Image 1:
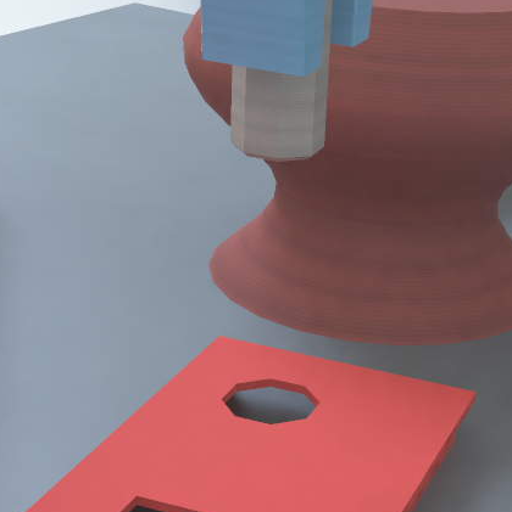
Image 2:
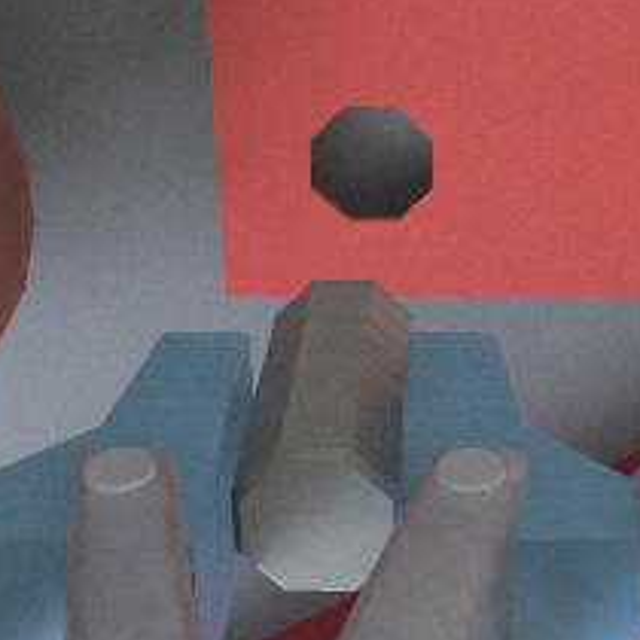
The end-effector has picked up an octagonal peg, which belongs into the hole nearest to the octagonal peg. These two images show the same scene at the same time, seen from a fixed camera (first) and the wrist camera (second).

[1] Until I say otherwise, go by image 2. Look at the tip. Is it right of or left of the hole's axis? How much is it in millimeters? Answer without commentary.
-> Right, 0.2 mm
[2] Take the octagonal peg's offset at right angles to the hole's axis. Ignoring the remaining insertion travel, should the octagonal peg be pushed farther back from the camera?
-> No.
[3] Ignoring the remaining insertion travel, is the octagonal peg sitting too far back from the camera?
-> Yes.
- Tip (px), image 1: [277, 148]
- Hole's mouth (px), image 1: [270, 400]
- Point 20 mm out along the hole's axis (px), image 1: [276, 289]
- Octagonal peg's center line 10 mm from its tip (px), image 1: [279, 83]
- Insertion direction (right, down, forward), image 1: [-0.09, 0.89, 0.45]
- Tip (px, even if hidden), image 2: [346, 337]
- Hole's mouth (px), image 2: [371, 164]
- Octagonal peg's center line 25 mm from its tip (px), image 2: [322, 489]
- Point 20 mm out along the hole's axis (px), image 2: [361, 231]
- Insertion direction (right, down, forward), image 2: [0.00, -0.37, 0.93]
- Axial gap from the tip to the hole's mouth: 43.0 mm
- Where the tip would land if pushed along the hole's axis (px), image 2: [371, 171]
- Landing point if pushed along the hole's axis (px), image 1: [265, 399]
